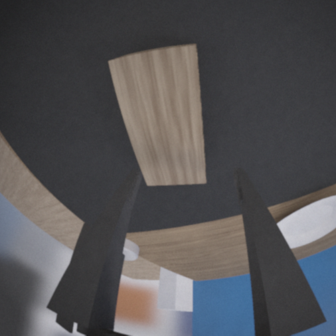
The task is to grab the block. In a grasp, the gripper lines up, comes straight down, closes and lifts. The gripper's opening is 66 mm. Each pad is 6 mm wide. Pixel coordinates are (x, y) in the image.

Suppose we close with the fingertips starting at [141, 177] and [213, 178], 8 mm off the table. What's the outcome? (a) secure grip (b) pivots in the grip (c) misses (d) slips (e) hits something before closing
c
